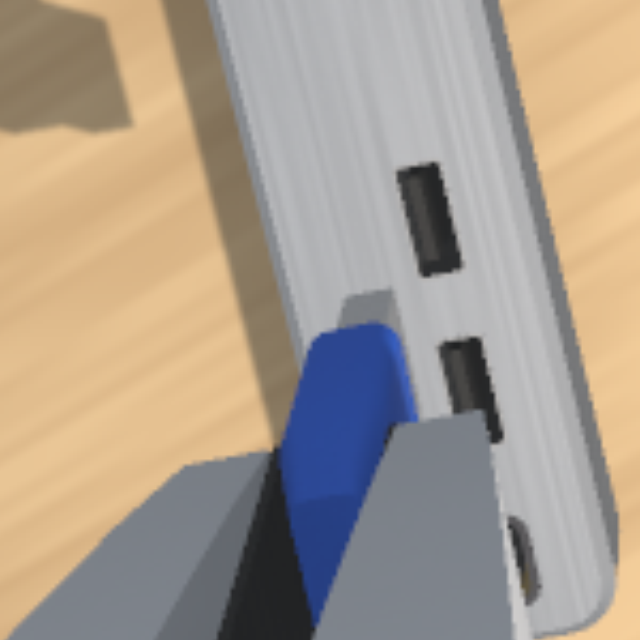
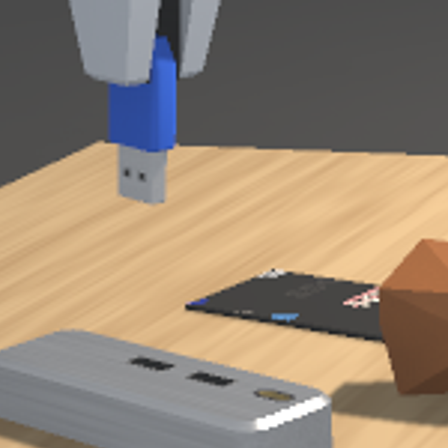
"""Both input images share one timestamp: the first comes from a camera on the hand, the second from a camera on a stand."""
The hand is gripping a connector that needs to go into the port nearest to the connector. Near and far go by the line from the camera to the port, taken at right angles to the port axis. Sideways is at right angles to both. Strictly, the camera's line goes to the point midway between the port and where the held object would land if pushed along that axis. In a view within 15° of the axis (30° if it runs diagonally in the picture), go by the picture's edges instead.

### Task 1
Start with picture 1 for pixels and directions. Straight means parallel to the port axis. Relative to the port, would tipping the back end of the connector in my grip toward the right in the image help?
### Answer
No
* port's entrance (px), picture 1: [429, 219]
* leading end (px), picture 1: [382, 353]
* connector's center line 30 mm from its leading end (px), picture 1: [348, 527]
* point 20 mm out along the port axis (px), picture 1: [403, 283]
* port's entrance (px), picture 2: [150, 363]
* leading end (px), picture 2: [141, 198]
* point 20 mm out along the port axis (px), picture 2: [144, 279]
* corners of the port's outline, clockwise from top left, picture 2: [125, 362], [140, 356], [176, 365], [161, 371]
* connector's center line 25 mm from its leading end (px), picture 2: [142, 85]
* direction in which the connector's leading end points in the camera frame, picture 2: [-0.02, 0.90, 0.44]
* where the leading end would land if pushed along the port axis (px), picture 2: [153, 363]
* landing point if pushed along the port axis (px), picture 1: [437, 218]
